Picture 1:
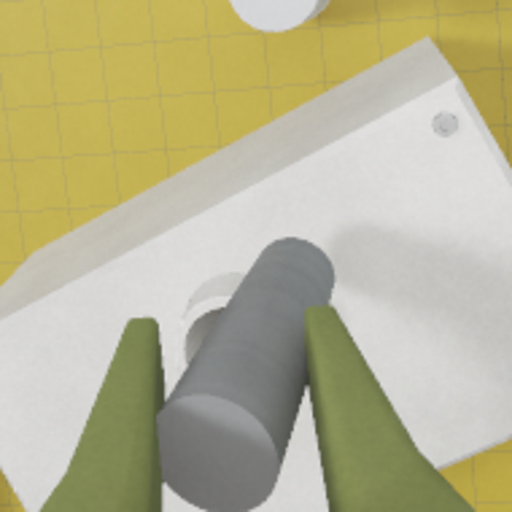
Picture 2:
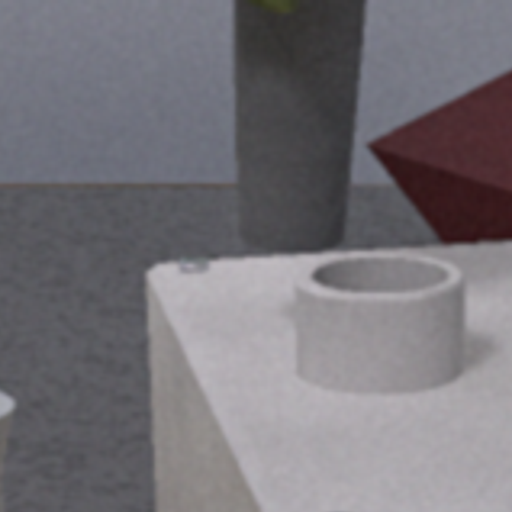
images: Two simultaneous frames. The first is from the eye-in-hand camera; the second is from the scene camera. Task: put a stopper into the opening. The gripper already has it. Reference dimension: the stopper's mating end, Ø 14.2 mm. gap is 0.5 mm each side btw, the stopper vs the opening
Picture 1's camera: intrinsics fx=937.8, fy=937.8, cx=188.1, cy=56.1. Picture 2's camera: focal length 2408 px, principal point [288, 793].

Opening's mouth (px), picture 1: [230, 352]
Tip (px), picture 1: [295, 274]
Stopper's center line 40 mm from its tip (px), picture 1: [224, 429]
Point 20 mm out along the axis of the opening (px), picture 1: [212, 415]
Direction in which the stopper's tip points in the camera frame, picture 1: [0.31, -0.24, 0.92]
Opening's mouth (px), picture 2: [380, 274]
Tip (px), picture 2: [291, 231]
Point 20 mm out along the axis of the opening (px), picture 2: [380, 87]
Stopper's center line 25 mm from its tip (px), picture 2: [299, 15]
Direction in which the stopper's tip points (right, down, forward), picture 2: [-0.03, 0.80, 0.60]
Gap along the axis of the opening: 1 mm
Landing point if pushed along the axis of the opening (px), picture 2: [291, 243]
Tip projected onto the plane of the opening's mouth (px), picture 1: [295, 271]
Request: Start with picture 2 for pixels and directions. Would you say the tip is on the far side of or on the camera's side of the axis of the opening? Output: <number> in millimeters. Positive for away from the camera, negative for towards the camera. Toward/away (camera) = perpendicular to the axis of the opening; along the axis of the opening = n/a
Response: 14
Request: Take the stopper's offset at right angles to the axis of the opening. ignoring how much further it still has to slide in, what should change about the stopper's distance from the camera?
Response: make it closer
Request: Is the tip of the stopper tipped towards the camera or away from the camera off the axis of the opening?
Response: Away
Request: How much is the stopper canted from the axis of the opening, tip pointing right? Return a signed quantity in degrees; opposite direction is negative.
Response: -3
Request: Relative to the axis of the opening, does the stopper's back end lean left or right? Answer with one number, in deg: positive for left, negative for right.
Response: -3
